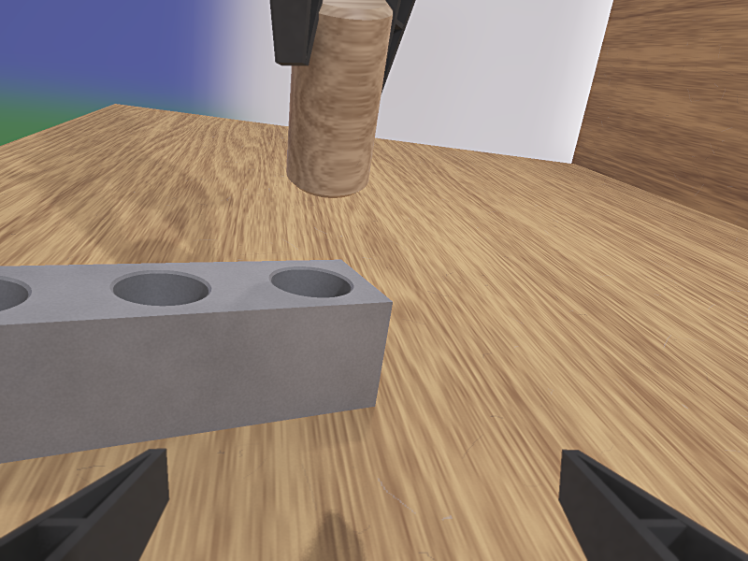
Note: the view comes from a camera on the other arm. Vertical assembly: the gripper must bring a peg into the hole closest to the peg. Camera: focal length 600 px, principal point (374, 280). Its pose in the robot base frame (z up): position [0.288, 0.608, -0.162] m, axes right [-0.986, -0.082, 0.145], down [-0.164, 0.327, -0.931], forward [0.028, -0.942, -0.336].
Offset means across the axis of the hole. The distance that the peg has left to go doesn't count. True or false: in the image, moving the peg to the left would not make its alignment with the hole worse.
True

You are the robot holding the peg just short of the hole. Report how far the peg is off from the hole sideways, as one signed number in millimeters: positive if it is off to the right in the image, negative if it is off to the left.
+1.1 mm

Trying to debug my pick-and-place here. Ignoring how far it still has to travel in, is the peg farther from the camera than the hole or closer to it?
Farther

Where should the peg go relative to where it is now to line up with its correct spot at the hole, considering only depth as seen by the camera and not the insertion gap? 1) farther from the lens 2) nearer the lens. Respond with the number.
2

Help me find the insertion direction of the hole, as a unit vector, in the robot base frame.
[0.00, 0.00, -1.00]

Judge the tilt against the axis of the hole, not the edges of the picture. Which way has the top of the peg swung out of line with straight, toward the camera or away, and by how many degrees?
Toward the camera, 18°

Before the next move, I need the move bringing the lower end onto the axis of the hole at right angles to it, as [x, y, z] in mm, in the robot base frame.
[0.5, 4.6, 0.0]

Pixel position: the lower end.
(327, 180)

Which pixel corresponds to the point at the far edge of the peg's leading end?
(328, 164)

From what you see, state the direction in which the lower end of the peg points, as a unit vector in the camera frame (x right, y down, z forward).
[-0.13, 0.78, 0.61]

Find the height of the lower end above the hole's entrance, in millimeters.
33.5

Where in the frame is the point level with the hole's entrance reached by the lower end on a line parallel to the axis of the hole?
(315, 277)
